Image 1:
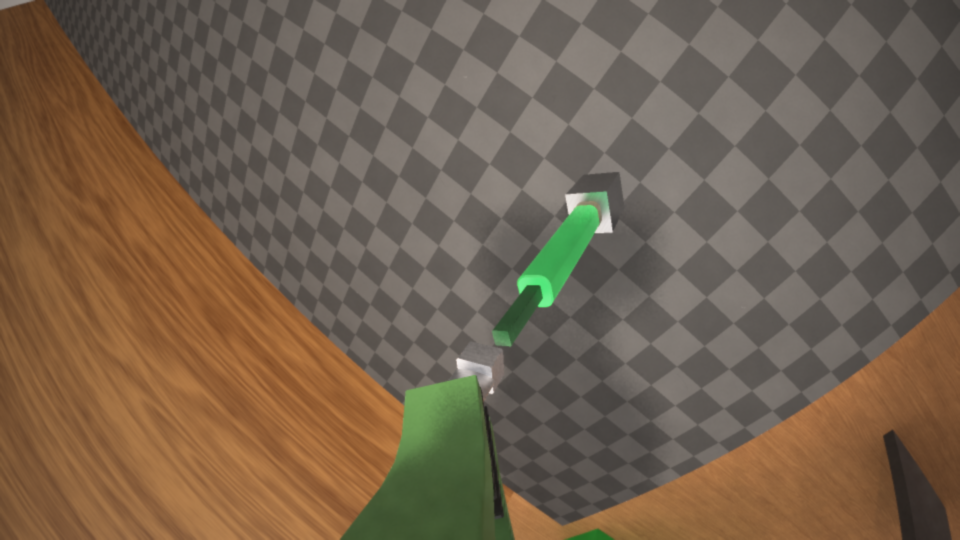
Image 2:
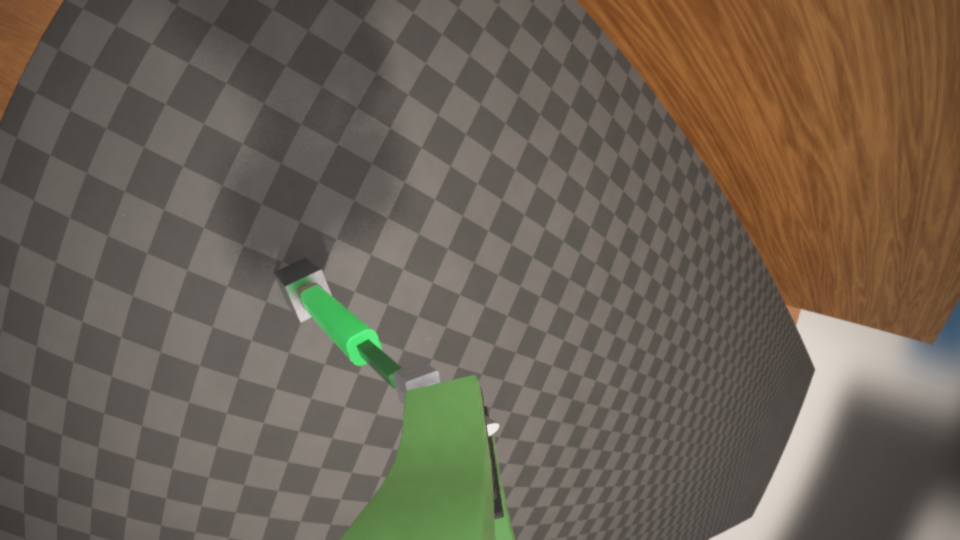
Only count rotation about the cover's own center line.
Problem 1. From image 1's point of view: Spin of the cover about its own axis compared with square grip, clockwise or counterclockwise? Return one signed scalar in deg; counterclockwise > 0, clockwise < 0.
-11
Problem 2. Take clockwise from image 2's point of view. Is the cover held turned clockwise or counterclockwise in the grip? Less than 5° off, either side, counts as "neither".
clockwise
